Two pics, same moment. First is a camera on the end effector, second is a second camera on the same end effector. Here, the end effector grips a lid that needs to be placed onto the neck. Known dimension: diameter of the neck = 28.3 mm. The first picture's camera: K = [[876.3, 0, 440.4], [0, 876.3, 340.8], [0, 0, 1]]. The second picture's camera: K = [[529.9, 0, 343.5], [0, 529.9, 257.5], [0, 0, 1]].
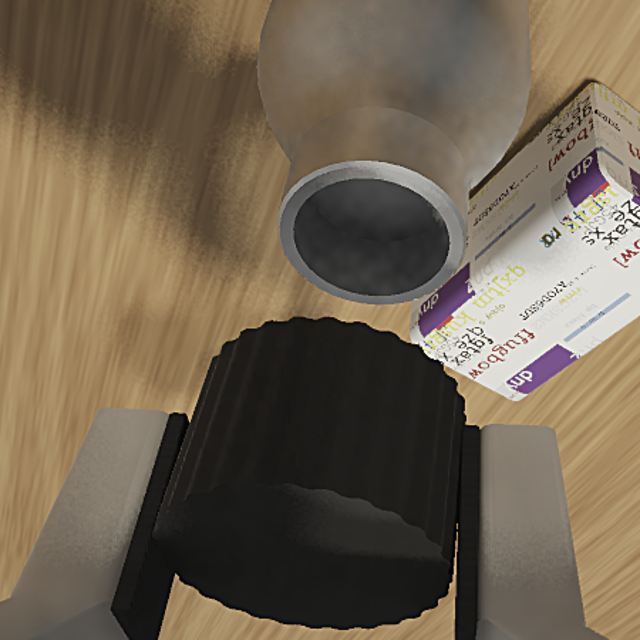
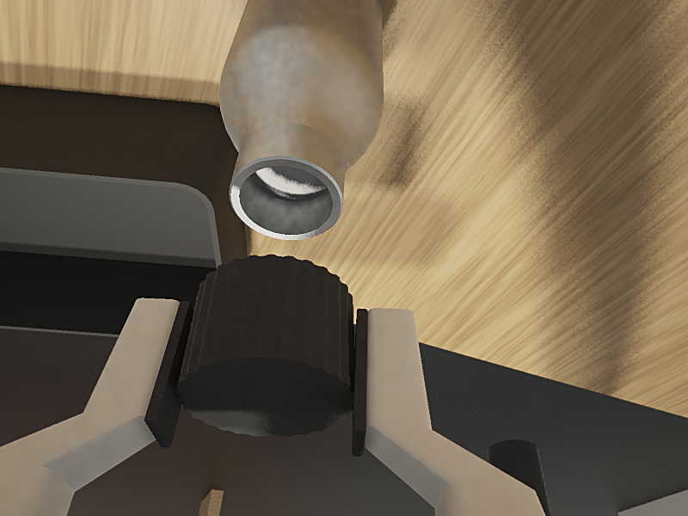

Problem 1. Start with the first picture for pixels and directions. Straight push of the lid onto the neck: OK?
No. Tilt the lid's back end 2 degrees right, pivoting on its leading end. Shift the lid 1 mm right. Then guide it straight on.

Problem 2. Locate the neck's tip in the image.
[371, 241]

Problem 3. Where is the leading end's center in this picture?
[336, 405]

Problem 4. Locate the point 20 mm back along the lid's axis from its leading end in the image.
[306, 550]

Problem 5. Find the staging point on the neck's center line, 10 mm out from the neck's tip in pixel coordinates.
[364, 288]

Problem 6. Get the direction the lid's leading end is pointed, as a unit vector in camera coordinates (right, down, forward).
[0.09, -0.74, 0.67]

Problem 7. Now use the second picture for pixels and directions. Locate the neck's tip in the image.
[286, 202]

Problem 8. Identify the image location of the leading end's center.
[276, 304]

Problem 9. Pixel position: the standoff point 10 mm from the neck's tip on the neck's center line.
[281, 231]

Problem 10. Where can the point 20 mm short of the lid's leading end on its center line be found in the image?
[268, 392]

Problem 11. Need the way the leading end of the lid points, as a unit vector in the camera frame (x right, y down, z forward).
[-0.01, -0.76, 0.65]

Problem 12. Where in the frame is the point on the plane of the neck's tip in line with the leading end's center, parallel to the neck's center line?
[291, 203]

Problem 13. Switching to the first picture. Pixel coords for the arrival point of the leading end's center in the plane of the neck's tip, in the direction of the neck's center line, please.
[362, 239]
